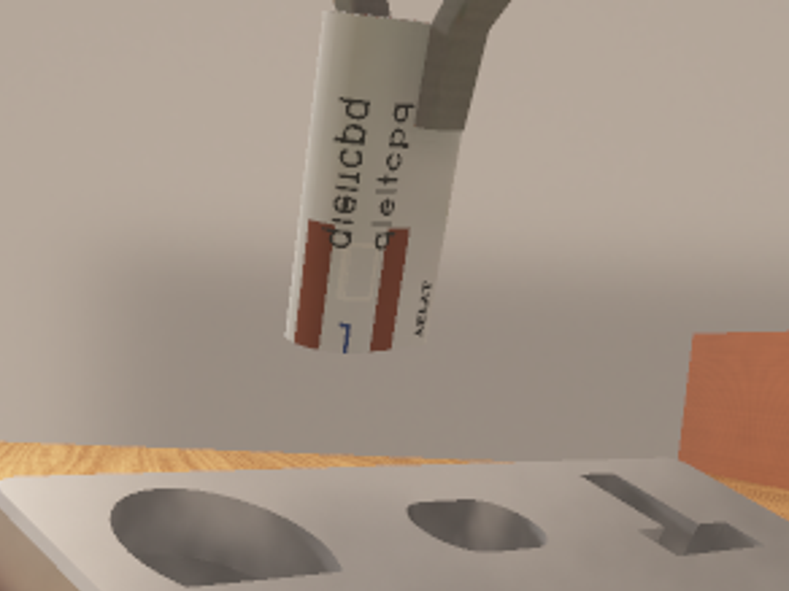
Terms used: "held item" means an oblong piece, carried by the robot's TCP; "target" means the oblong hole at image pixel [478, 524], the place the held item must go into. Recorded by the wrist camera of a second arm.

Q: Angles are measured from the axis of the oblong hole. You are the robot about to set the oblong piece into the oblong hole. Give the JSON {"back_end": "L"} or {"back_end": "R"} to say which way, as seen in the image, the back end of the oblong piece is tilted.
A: {"back_end": "L"}

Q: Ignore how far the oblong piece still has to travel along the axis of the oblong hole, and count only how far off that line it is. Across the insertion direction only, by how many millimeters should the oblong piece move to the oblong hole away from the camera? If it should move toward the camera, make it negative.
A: -5.0 mm

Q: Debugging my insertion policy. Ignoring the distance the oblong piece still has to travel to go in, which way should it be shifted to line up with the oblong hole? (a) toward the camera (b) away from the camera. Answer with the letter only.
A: a

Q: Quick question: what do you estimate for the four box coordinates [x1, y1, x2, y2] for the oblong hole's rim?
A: [406, 499, 547, 552]

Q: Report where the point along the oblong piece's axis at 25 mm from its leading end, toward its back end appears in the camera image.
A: (376, 200)

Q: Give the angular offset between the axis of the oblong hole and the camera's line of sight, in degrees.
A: 70.1

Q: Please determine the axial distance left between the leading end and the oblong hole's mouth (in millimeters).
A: 25.0

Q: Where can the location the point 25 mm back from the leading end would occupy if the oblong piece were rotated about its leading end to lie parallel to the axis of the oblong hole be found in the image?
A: (401, 205)

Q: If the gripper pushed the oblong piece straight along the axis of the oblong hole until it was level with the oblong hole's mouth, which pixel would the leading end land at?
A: (316, 457)
